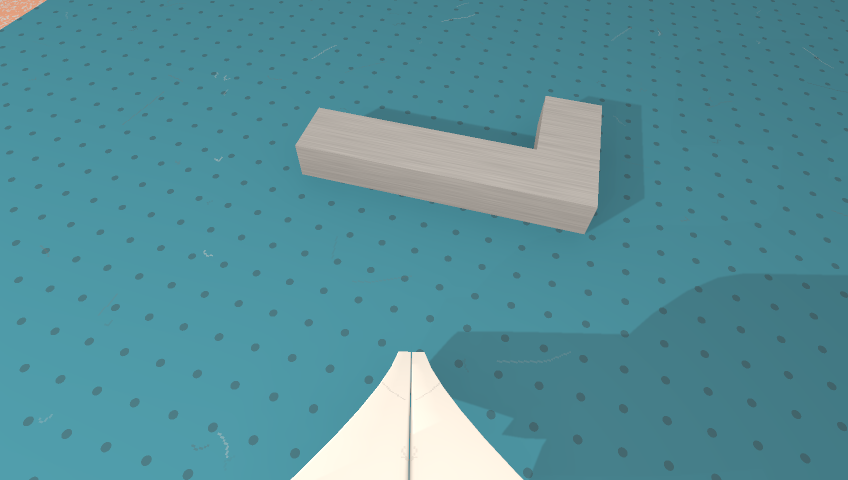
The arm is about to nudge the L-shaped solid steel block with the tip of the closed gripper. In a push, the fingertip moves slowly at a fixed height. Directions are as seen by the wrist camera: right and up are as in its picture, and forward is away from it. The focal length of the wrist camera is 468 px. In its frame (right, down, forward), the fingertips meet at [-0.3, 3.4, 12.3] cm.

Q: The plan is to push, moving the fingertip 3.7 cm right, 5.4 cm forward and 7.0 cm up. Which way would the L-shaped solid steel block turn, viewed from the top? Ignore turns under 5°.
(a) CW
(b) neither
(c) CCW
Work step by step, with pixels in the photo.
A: The push goes from [411, 369] to [512, 144].
In the photo, it goes mostly up.
The center of mass is at [475, 161].
The push's line passes right of the center of mass.
Pushing up, right of the center of mass, turns it counterclockwise.
Answer: c

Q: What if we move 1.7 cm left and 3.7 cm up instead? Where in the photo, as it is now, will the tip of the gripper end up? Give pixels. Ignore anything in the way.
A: [347, 229]
